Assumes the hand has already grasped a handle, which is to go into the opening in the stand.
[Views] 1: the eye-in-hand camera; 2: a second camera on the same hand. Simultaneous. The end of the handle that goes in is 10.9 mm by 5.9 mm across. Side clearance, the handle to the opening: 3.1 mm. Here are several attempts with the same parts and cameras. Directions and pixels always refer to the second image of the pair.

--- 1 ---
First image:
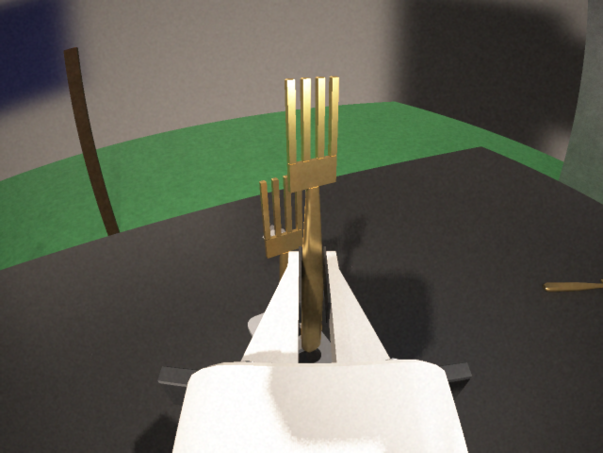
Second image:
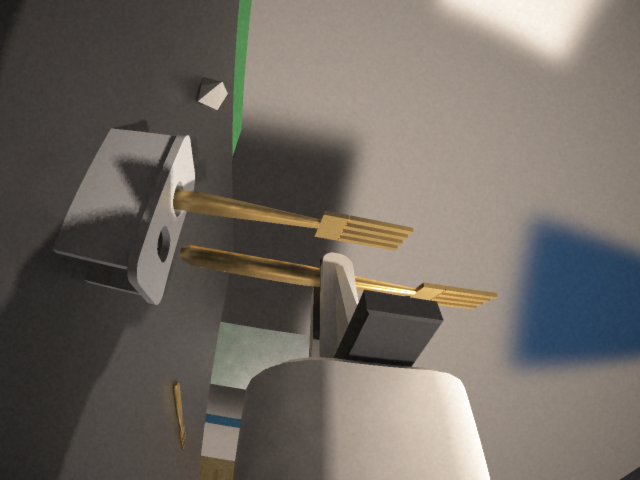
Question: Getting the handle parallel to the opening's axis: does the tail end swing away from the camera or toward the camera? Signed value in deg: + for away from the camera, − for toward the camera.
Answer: 0
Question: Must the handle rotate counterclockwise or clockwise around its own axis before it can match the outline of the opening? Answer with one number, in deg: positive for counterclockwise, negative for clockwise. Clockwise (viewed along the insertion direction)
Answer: 0
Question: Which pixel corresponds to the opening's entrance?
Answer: (164, 244)

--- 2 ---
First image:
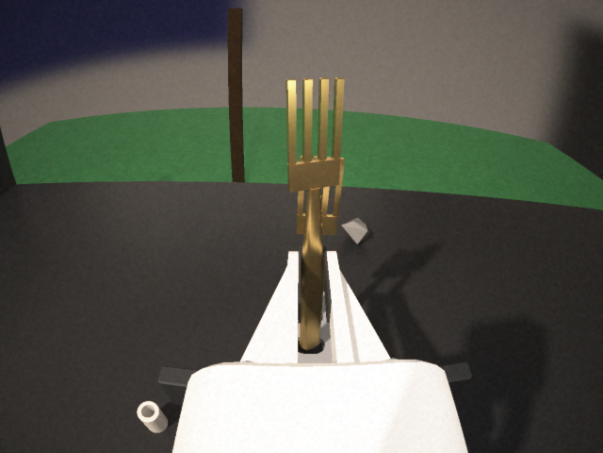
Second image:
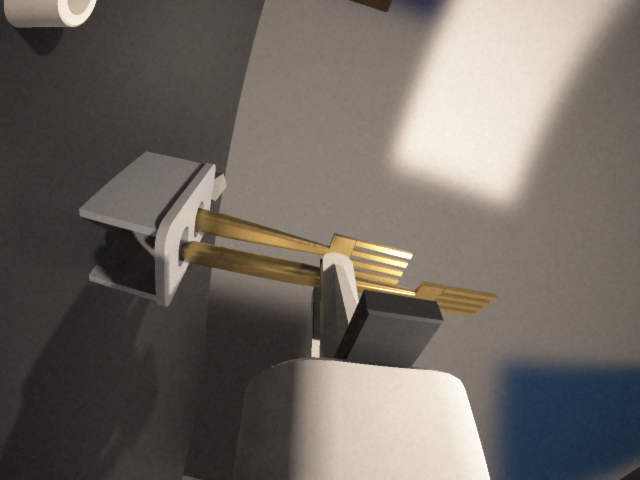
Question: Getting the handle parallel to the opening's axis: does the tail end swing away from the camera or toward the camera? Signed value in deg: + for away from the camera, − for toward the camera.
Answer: 2
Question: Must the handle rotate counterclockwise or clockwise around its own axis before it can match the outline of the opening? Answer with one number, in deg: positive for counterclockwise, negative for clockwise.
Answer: -20
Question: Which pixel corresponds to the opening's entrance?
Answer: (183, 246)

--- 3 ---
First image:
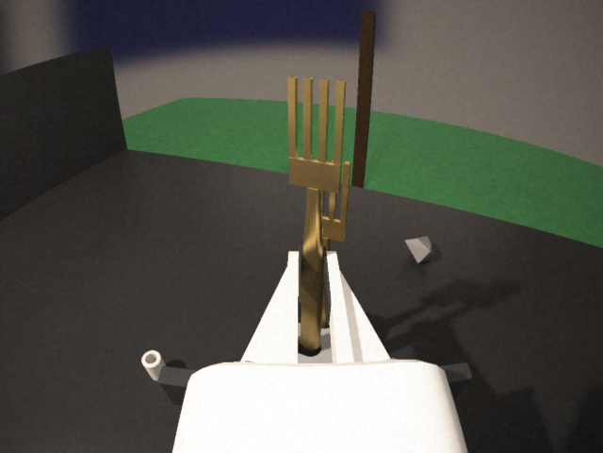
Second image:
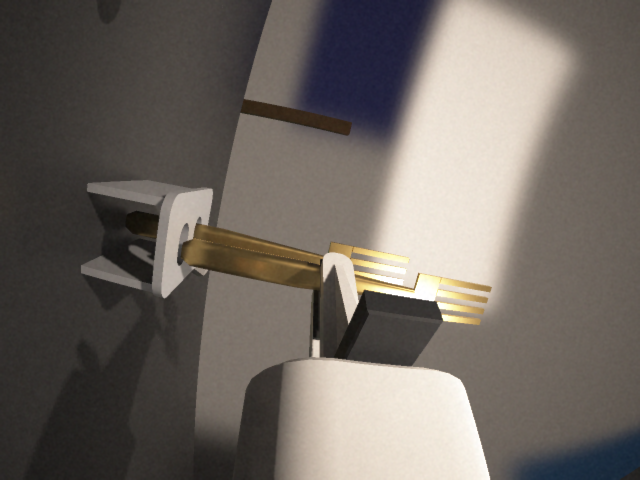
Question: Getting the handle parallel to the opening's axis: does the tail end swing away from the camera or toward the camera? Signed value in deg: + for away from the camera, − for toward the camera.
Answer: 0
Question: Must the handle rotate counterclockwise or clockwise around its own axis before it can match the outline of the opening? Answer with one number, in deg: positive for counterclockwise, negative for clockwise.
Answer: 0
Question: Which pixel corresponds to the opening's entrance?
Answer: (183, 244)
